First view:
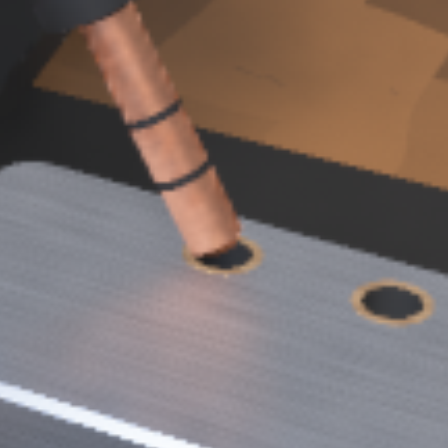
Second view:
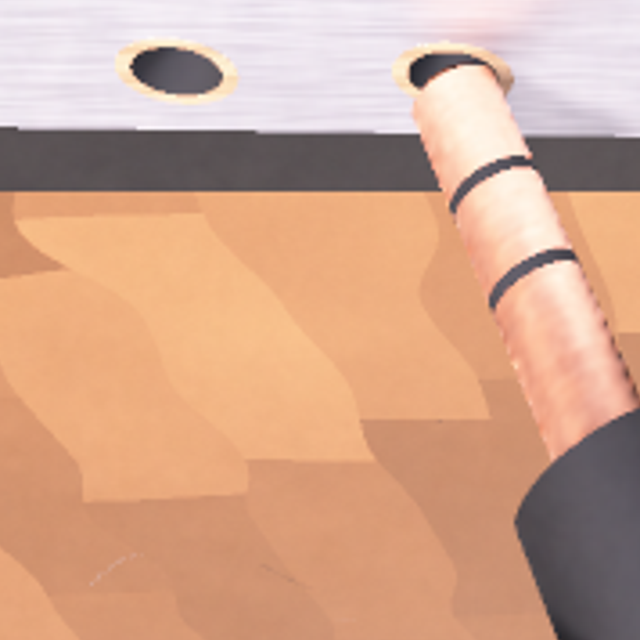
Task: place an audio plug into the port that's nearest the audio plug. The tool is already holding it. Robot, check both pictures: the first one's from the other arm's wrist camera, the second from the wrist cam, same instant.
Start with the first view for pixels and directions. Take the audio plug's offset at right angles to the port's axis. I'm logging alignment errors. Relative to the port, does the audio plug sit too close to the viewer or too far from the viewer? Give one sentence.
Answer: It sits too close to the viewer.
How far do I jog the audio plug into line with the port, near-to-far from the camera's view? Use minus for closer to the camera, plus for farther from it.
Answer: +1 mm
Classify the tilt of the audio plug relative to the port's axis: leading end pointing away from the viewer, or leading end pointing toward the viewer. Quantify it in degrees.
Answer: Toward, 11 degrees
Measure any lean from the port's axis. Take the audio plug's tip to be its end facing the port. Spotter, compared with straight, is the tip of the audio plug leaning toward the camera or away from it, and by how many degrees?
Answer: Toward the camera, 11°
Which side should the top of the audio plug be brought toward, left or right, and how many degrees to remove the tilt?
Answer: Right, 28°
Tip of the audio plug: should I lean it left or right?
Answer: Left.
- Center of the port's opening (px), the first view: (222, 253)
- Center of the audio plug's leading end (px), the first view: (219, 247)
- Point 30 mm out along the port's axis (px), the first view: (235, 5)
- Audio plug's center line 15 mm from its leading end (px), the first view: (161, 128)
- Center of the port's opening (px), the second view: (453, 75)
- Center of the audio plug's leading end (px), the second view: (449, 85)
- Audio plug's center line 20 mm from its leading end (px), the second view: (553, 327)
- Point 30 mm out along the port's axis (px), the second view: (372, 529)
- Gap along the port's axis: 1 mm
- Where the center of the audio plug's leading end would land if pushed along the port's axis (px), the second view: (452, 69)
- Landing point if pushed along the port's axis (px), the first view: (219, 256)
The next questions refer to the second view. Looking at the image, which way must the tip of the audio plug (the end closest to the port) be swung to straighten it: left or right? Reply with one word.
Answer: right
